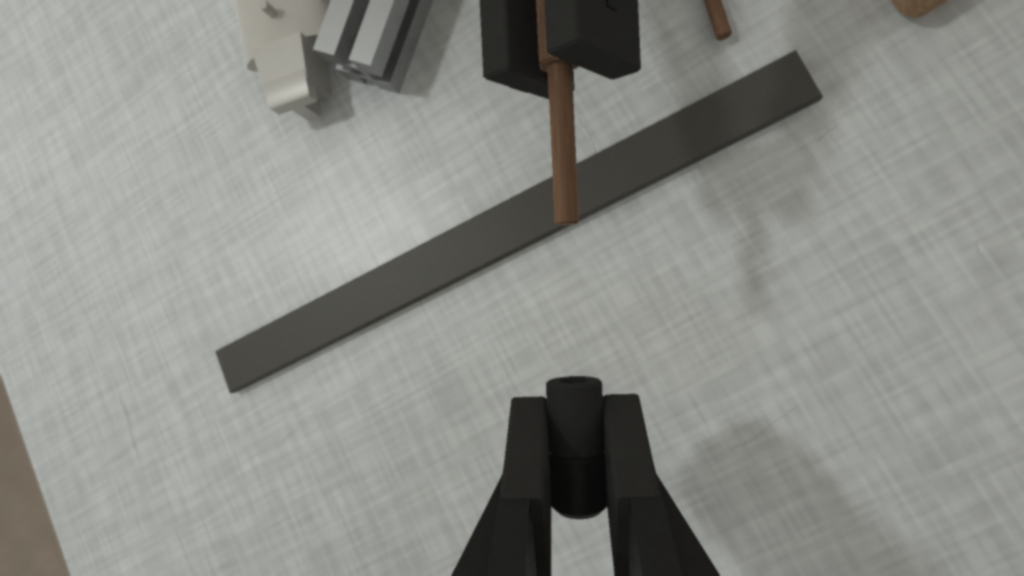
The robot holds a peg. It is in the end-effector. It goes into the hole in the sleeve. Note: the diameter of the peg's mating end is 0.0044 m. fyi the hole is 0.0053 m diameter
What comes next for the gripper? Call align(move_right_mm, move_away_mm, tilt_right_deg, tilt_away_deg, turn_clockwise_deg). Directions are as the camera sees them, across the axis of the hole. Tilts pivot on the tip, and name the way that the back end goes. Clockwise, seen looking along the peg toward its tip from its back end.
align(0.0, 0.0, 0, 0, 0)
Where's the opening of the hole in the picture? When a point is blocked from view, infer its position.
(573, 380)
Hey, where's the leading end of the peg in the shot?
(567, 224)
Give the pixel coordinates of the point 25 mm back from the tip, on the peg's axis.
(560, 84)
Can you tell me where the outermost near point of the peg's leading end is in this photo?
(567, 223)
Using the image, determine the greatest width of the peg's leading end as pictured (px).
24 px
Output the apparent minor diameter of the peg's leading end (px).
2 px
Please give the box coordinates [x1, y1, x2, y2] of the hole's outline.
[559, 377, 588, 383]
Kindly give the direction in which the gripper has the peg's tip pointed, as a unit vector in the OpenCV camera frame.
[0.05, 1.00, 0.03]
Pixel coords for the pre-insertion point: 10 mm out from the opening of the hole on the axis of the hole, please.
(571, 325)
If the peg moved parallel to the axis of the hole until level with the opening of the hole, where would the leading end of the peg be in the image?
(573, 380)
